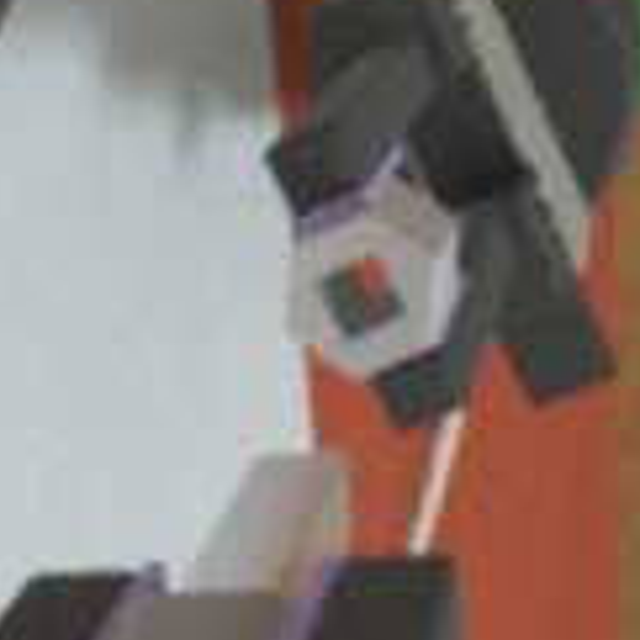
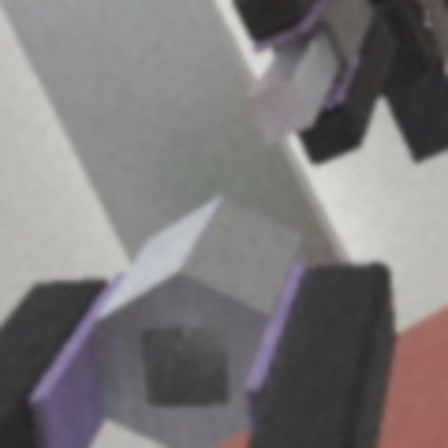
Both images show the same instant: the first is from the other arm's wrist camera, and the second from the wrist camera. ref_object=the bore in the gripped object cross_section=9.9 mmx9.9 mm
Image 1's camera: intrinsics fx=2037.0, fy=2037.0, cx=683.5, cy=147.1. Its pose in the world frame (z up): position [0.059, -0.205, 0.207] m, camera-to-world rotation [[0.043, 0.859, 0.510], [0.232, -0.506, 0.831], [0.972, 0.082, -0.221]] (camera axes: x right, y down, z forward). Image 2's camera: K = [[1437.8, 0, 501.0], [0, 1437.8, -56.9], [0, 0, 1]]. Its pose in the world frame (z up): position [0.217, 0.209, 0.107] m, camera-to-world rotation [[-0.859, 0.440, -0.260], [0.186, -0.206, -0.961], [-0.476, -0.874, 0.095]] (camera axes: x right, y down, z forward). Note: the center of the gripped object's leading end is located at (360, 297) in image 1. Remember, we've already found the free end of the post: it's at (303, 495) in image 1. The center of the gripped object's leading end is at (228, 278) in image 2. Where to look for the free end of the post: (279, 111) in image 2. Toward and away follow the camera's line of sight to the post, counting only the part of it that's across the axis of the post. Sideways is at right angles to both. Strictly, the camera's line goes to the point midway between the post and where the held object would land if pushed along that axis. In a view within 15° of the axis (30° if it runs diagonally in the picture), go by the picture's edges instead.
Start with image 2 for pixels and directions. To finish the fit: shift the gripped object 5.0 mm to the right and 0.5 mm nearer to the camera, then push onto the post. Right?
No. That move goes the wrong way. Twist the gripped object 22° anticlockwise, as seen from its back end. Shift the gripped object 5.0 mm to the left and 0.5 mm nearer to the camera. Then push it straight on.
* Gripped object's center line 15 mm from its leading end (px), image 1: (376, 270)
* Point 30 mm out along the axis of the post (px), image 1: (348, 405)
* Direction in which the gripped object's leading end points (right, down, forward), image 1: [0.00, 0.19, -0.98]
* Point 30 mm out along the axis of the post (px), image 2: (249, 164)
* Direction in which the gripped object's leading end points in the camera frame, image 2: [0.01, -0.17, 0.99]
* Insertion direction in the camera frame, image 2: [0.01, -0.17, 0.99]
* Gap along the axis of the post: 69.5 mm
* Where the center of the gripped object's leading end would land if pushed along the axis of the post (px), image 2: (303, 126)
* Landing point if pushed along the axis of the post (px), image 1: (259, 473)
